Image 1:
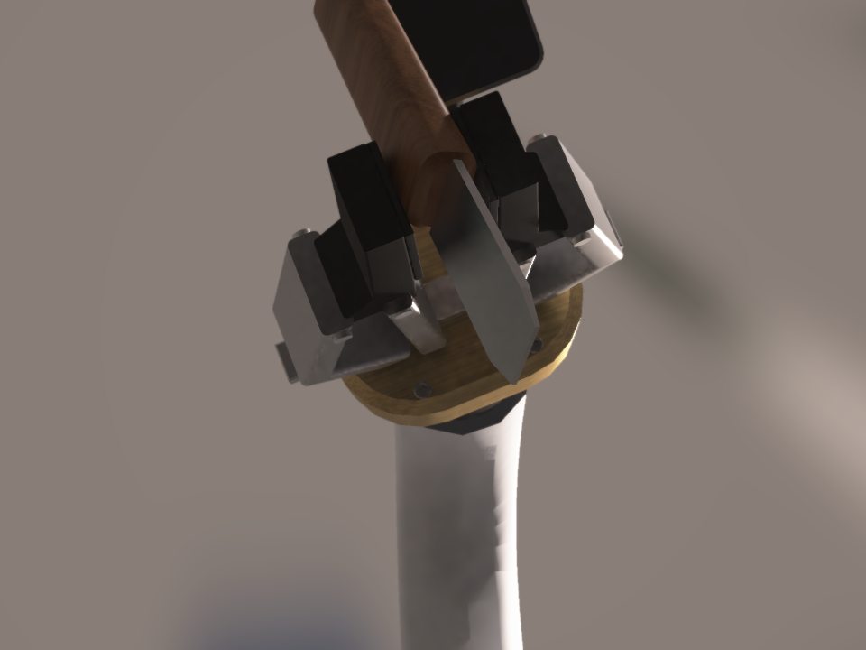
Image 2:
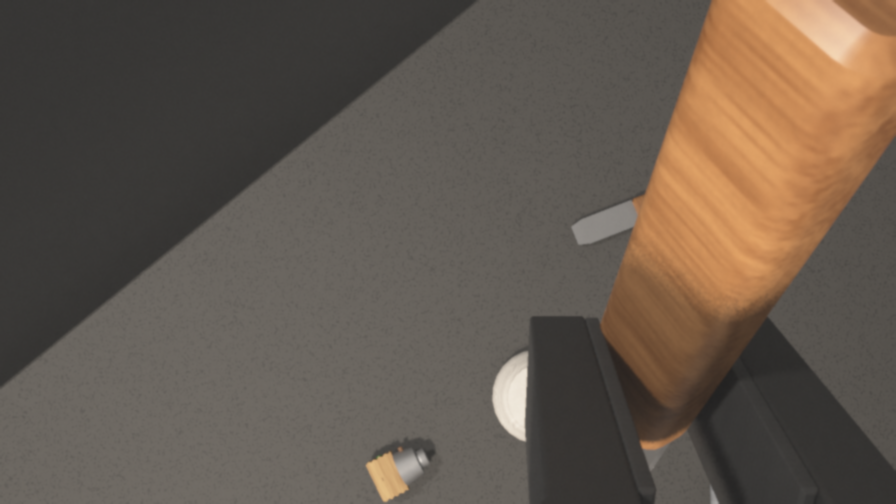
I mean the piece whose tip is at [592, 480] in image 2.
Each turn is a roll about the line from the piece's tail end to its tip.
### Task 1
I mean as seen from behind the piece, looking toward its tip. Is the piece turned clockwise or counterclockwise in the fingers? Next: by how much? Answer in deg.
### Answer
30 degrees counterclockwise
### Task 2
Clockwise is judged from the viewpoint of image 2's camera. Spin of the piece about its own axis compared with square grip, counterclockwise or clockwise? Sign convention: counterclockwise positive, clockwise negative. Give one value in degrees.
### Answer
+30
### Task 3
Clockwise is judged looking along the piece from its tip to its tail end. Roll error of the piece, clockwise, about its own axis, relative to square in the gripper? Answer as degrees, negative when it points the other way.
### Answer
+30
